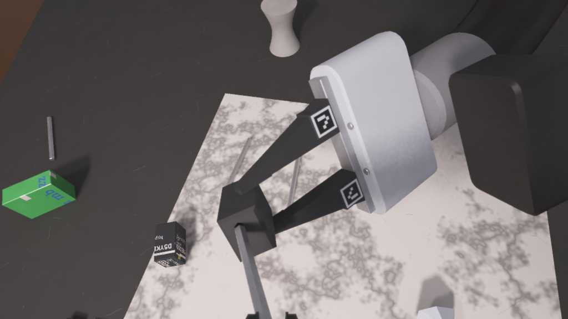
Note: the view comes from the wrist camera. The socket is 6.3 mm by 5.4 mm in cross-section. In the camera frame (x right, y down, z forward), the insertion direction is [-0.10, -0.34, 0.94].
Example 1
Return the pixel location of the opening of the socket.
[240, 227]

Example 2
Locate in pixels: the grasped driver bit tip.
[240, 229]

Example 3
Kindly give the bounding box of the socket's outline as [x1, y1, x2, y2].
[234, 222, 245, 232]

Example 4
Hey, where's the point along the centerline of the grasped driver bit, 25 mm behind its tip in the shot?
[248, 259]

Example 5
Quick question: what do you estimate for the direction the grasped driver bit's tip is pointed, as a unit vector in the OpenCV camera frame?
[-0.26, -0.35, 0.90]

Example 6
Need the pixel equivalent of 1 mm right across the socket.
1.9

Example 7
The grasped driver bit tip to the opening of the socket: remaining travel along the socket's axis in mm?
2.0 mm

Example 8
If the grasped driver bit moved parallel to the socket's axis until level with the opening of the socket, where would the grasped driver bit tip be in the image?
[240, 227]

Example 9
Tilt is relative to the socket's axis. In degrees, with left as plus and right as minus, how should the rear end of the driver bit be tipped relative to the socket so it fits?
+9°

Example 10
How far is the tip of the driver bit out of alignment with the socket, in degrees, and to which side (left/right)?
9 degrees, left

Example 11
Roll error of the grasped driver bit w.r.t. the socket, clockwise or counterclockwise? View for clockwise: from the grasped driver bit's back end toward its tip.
Clockwise
